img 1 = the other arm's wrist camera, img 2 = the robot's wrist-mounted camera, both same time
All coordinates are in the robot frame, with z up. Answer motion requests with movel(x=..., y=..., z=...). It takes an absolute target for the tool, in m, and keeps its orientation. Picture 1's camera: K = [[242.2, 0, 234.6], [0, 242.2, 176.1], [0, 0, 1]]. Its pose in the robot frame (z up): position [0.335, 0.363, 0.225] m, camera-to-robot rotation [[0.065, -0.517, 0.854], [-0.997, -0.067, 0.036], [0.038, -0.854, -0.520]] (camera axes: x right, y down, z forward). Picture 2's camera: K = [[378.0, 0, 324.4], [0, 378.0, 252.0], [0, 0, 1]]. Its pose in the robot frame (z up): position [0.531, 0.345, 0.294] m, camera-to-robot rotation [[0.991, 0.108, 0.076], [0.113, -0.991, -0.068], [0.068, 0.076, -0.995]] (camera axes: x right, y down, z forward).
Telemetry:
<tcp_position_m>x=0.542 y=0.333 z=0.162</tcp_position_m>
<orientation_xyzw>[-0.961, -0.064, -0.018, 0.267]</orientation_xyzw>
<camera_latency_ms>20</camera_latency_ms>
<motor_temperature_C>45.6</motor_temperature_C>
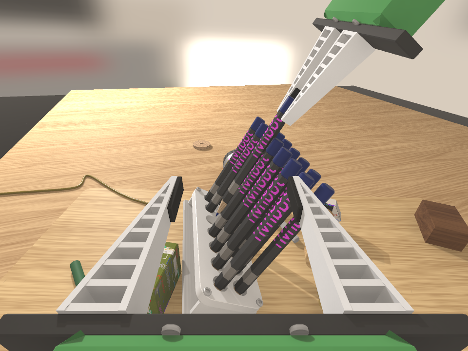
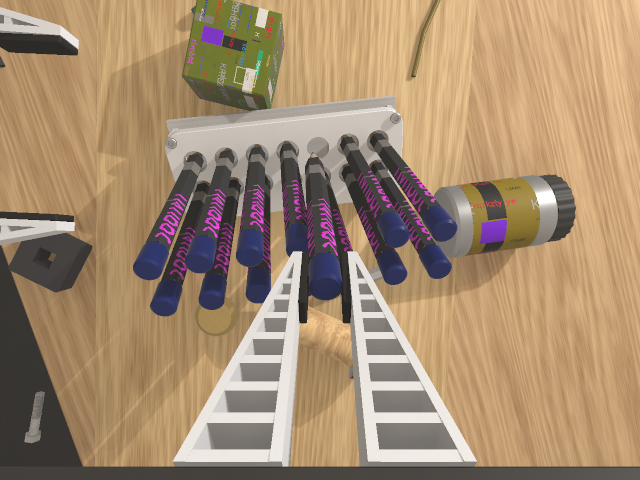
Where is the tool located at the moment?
x=0.542 y=0.333 z=0.162
